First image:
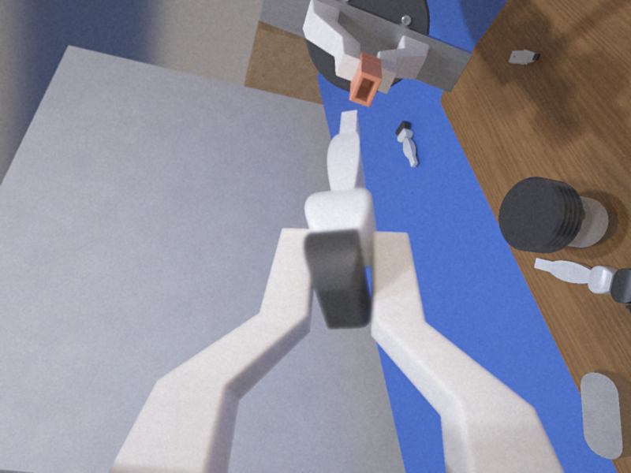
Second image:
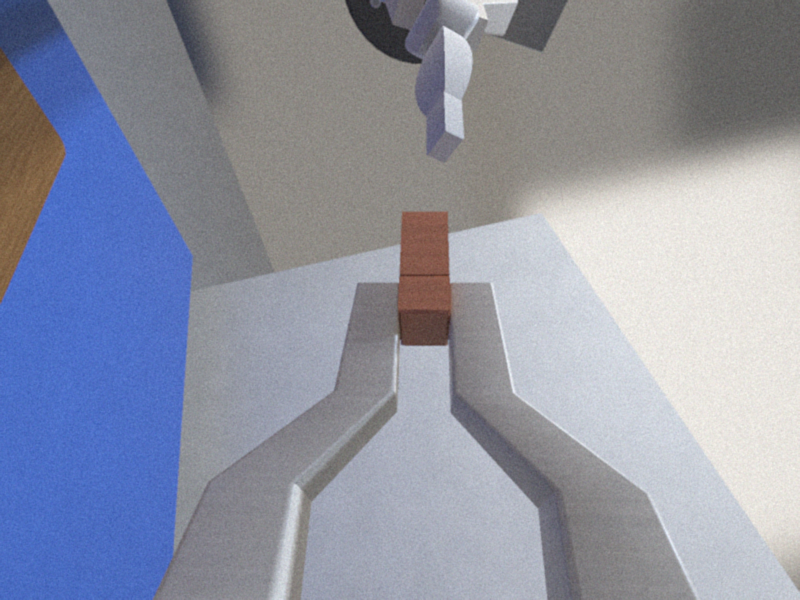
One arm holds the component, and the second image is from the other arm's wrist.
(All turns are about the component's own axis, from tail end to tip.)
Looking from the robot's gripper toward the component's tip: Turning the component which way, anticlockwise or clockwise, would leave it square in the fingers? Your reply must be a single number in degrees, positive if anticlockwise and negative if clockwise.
-11
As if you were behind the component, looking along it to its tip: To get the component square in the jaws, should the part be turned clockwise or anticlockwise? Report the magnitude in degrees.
clockwise, 11°
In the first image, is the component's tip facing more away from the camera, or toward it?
away
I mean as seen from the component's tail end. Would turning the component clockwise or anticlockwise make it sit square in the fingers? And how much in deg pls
clockwise, 11°
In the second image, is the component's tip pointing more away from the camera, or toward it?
toward
